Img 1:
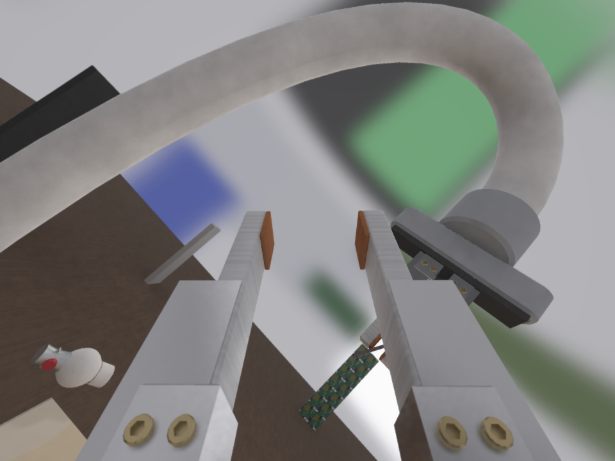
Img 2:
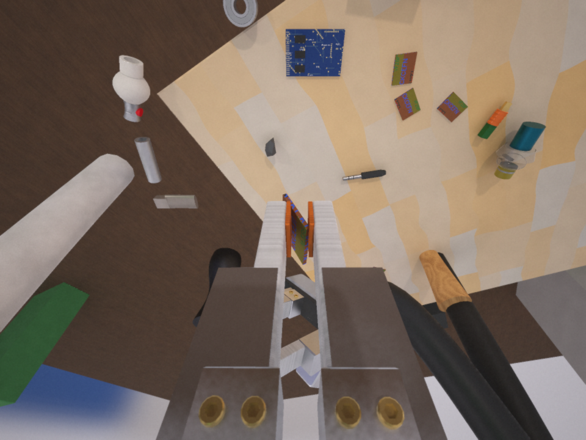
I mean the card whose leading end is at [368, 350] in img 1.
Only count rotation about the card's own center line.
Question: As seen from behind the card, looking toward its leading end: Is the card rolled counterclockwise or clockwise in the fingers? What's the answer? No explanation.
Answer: Counterclockwise
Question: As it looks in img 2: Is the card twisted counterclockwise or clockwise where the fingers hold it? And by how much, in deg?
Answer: Counterclockwise, 28 degrees
